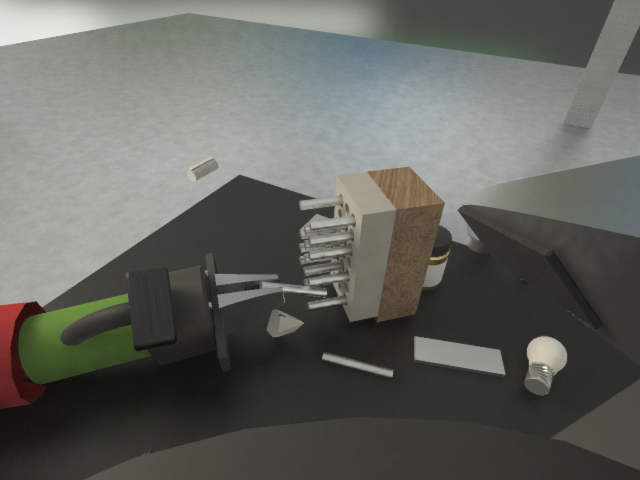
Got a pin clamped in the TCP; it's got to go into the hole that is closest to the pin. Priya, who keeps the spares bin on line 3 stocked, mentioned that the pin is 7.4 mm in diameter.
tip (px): (324, 292)
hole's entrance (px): (346, 288)
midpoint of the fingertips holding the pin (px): (281, 289)
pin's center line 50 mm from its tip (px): (266, 286)
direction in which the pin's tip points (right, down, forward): [0.89, 0.15, 0.42]
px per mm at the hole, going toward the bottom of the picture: 1.2
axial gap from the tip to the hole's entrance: 19.4 mm

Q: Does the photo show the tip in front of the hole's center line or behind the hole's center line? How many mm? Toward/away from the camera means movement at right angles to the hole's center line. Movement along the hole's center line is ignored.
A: Can't tell exactly from this view: somewhere between 12.0 mm in front and 0.0 mm. I'd look again from closer, or from another side.

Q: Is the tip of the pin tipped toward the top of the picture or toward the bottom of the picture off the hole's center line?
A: down

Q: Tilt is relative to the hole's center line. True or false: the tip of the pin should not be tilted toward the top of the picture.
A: False

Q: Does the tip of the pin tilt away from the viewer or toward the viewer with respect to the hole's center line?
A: away
